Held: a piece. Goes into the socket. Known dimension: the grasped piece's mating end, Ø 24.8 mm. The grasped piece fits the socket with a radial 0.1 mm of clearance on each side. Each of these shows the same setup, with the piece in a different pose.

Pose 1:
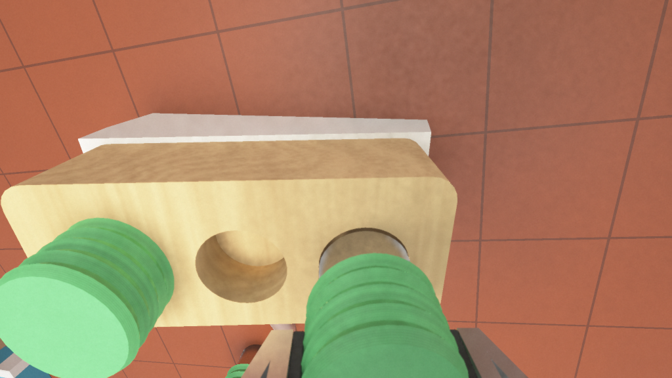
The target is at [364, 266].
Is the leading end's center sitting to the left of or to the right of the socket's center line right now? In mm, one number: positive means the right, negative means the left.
0
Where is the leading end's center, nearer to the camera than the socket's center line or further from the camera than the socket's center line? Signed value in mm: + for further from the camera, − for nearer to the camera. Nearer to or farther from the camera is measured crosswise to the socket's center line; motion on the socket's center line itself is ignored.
0
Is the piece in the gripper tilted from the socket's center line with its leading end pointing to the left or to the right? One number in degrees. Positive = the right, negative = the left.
0
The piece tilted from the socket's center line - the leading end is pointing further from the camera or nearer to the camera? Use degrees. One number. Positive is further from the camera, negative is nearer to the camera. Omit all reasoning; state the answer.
0
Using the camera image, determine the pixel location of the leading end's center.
[363, 267]
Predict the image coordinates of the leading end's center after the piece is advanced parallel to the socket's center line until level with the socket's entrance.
[363, 265]
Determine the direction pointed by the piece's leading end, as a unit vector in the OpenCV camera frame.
[-0.02, -0.43, 0.90]

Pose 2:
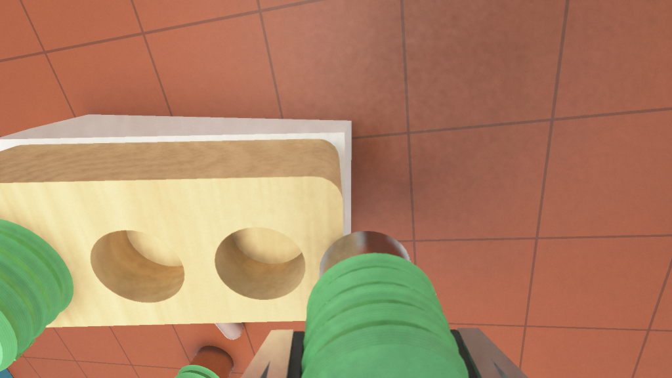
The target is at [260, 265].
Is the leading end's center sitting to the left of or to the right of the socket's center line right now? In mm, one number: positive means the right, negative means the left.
29
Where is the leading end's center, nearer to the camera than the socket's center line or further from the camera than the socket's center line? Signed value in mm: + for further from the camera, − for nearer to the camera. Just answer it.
-3
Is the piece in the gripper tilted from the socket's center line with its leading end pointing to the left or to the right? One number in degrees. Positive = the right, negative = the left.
0
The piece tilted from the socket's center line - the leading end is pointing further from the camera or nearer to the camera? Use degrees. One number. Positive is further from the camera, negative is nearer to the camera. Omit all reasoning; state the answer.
0
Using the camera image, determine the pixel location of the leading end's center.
[364, 267]
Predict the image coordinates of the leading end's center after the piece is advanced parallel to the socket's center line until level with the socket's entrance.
[364, 263]
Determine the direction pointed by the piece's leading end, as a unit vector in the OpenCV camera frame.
[-0.01, -0.43, 0.90]

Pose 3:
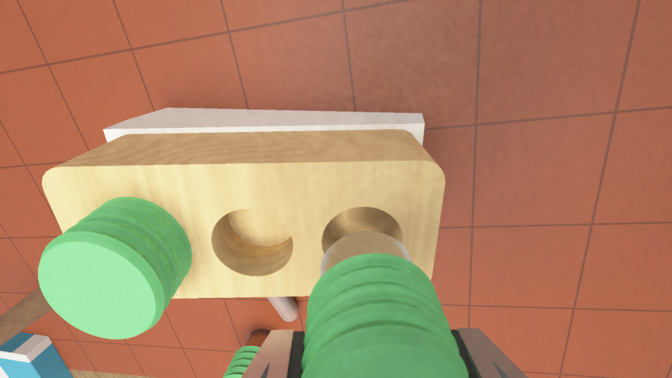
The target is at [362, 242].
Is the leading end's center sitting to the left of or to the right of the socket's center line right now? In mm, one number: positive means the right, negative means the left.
0
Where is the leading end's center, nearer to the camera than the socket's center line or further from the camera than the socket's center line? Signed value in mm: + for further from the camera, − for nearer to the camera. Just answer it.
0
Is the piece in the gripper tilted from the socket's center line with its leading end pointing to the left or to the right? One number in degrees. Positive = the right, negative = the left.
0
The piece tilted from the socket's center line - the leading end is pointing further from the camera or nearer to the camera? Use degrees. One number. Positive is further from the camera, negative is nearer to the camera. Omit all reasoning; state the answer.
0
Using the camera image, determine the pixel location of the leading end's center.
[365, 267]
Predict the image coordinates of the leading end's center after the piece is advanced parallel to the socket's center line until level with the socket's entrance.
[362, 242]
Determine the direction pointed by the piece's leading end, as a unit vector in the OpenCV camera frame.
[0.00, -0.43, 0.90]

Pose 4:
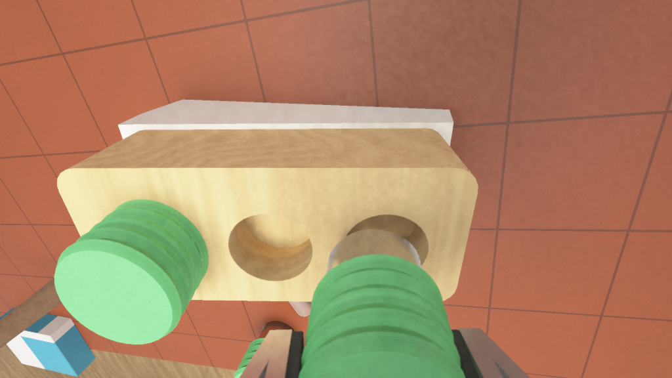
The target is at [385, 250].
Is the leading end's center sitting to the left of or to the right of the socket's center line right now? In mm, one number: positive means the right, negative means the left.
-4
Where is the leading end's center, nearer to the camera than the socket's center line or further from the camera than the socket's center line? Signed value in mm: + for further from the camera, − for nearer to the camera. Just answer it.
-1
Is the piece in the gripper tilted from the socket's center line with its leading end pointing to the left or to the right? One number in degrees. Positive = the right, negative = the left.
2
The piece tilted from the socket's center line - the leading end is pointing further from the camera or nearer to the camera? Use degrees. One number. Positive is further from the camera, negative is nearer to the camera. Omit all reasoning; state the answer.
1
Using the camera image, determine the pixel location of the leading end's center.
[373, 264]
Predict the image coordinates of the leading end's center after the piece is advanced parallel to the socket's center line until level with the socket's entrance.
[371, 248]
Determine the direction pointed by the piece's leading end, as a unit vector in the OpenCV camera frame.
[0.07, -0.47, 0.88]
